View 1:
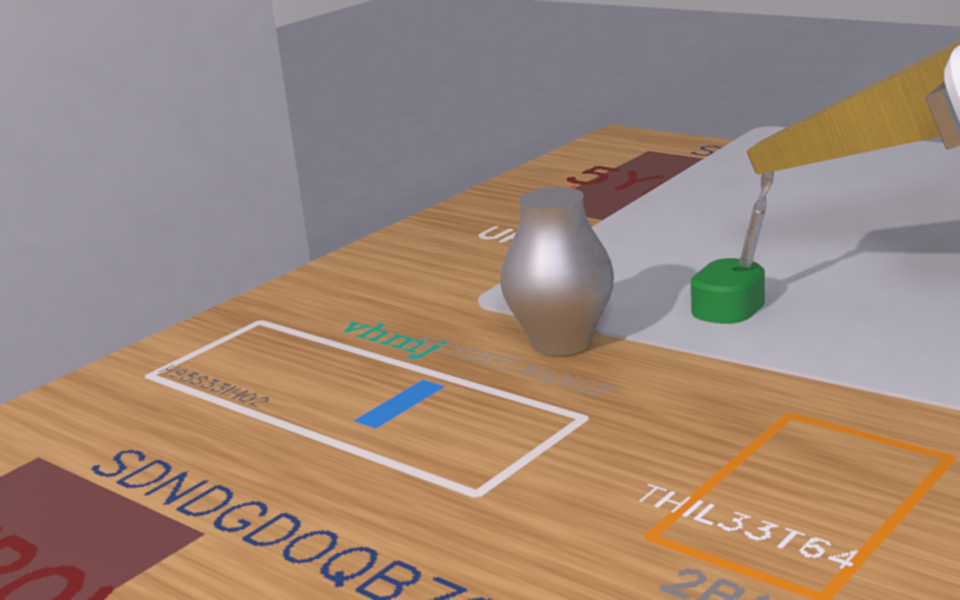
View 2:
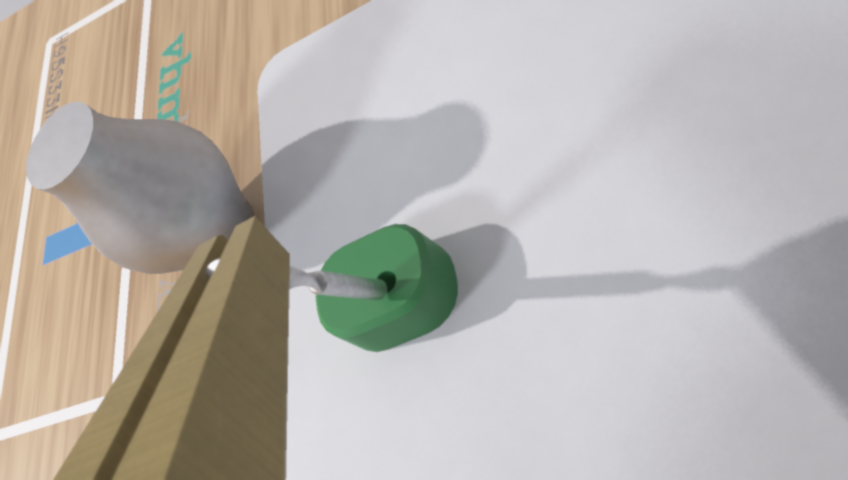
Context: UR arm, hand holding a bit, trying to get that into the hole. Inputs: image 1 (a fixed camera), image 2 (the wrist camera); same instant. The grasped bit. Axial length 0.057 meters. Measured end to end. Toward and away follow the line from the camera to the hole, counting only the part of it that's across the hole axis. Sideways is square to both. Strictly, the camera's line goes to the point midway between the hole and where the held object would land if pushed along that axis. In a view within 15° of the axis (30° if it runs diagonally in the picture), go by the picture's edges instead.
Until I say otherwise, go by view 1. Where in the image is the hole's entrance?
(739, 268)

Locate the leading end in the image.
(744, 265)

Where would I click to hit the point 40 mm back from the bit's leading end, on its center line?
(767, 176)

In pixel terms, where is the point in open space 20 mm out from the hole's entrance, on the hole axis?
(739, 222)

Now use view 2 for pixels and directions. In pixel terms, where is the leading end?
(378, 290)

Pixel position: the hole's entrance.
(385, 281)

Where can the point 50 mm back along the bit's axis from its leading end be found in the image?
(239, 272)

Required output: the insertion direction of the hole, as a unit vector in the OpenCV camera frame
[0.50, 0.36, 0.79]

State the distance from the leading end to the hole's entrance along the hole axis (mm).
2.2 mm

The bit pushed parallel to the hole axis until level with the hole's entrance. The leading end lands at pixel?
(384, 293)

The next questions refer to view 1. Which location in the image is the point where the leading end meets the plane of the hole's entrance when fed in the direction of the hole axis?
(744, 270)

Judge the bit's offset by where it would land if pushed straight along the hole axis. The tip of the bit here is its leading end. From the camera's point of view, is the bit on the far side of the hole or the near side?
The near side

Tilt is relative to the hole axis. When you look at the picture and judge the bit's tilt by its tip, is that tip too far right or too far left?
The tip is too far left.

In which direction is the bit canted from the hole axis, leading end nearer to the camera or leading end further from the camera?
further
